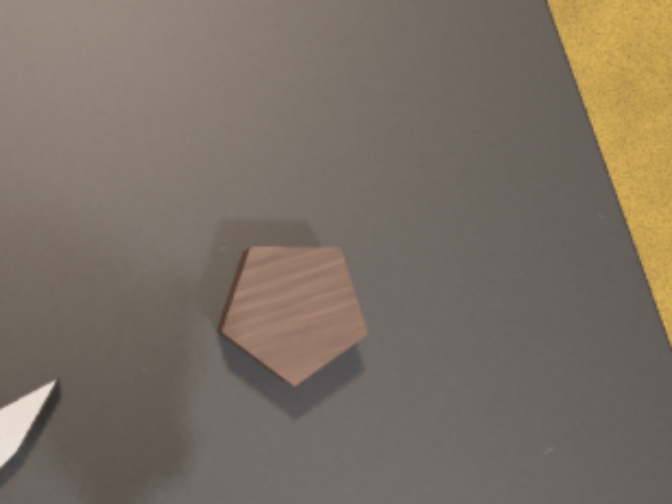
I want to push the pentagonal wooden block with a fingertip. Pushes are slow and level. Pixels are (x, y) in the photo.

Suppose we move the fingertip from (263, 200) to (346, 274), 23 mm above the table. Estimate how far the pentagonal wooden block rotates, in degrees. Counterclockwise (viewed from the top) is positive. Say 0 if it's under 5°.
-30
